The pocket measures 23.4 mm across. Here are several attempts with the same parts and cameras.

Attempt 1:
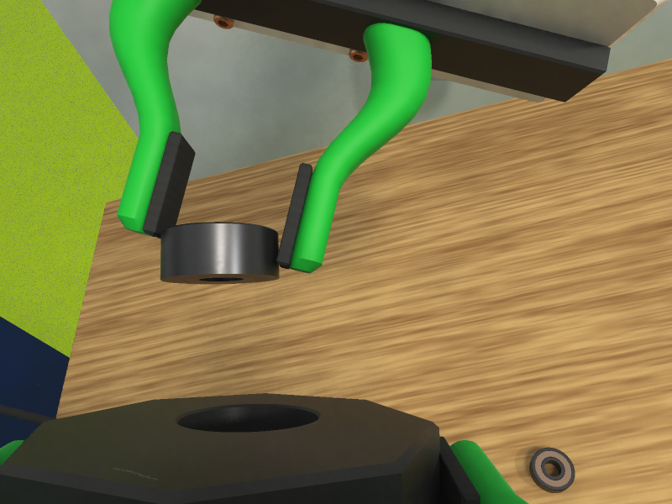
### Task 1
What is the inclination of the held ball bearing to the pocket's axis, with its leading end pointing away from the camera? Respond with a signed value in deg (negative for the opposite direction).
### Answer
0
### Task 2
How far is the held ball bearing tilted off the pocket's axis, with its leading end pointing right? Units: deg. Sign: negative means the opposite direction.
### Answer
2
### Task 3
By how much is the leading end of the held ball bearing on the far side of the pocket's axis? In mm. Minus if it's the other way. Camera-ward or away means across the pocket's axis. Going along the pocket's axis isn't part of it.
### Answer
9
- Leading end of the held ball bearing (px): (221, 279)
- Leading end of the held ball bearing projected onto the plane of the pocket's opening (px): (216, 407)
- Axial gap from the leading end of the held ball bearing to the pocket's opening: 24 mm

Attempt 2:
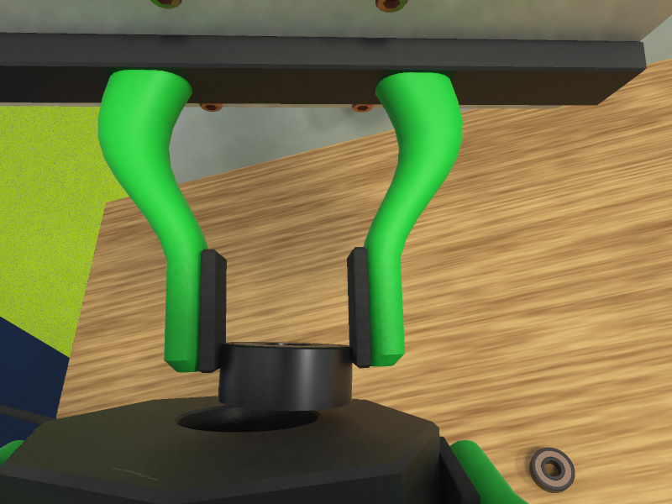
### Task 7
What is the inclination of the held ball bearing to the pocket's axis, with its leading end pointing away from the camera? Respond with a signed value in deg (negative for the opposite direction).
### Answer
0
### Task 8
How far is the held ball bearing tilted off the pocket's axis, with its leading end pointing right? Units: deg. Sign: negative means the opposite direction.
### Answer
-2
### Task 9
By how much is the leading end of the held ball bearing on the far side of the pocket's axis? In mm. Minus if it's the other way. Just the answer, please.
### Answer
-1
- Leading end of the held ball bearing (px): (285, 399)
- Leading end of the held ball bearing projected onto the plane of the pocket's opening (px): (285, 416)
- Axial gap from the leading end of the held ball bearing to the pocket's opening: 3 mm
